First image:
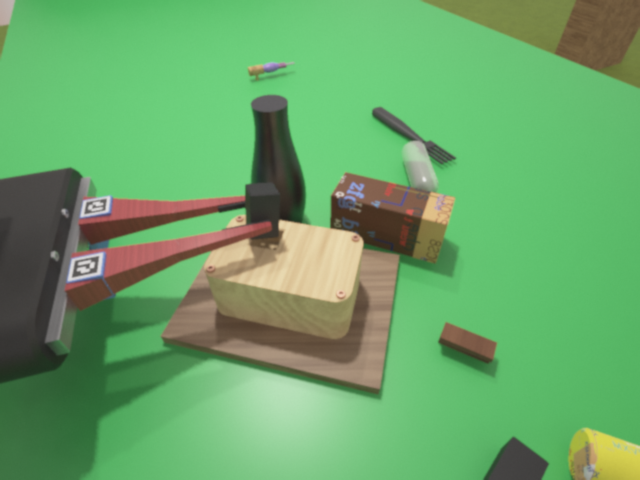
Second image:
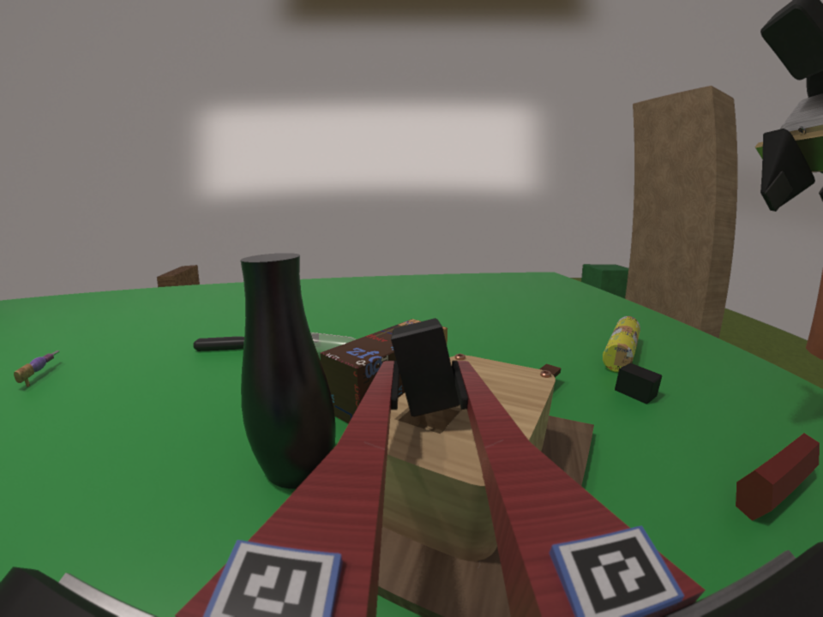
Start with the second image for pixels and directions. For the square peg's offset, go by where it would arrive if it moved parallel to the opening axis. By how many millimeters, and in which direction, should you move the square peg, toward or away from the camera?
2.8 mm away from the camera
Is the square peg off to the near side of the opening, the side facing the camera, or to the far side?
near
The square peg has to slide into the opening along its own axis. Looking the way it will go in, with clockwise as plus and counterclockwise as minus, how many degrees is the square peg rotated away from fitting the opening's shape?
-33°
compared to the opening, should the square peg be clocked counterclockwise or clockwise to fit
clockwise
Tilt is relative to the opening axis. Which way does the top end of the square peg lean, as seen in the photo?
Left
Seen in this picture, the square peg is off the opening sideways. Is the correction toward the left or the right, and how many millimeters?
Toward the left, 1.7 mm
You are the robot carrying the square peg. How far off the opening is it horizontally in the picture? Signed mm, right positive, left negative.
+1.7 mm
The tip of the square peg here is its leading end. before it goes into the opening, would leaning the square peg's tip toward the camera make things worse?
yes
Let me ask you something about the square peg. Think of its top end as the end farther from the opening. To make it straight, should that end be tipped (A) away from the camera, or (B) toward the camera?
B
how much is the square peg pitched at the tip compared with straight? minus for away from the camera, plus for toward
+9°
